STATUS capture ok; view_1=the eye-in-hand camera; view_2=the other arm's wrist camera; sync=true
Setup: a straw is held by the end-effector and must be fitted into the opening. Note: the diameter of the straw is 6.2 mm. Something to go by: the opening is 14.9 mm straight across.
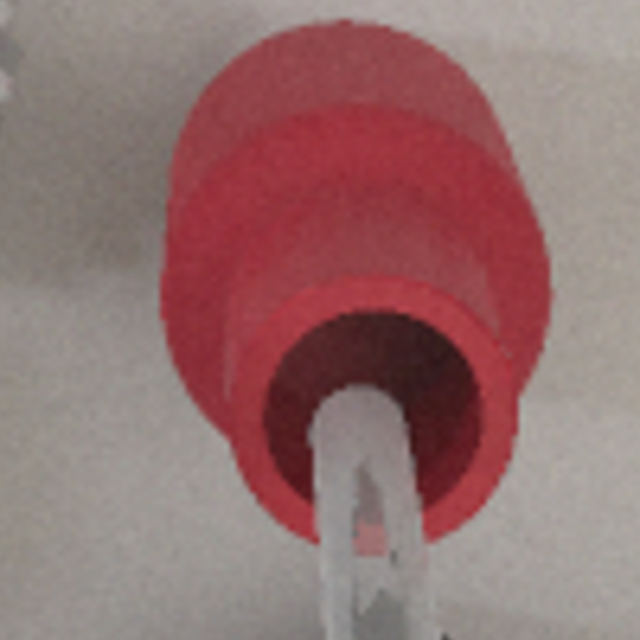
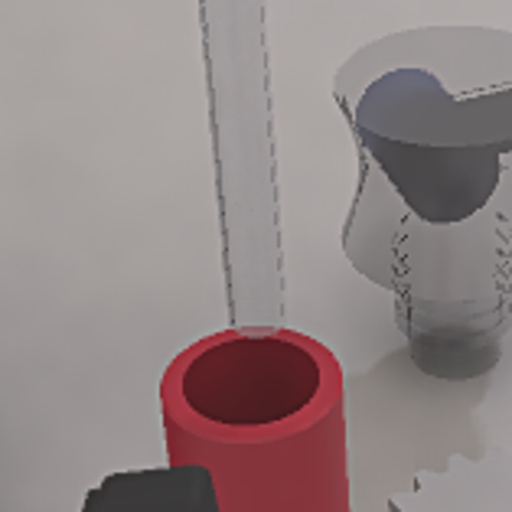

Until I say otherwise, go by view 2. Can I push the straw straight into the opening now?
Yes. It's lined up and straight, so push it straight in.
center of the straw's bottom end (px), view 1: (358, 432)
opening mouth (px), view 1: (373, 417)
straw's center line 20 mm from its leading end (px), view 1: (368, 512)
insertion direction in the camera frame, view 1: [0.03, -0.30, 0.95]
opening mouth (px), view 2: (251, 380)
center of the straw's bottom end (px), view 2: (258, 319)
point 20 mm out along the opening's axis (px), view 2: (237, 227)
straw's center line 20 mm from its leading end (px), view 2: (245, 160)
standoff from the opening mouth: 7.6 mm
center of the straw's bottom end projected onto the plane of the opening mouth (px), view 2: (263, 374)
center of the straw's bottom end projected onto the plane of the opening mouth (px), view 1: (355, 405)
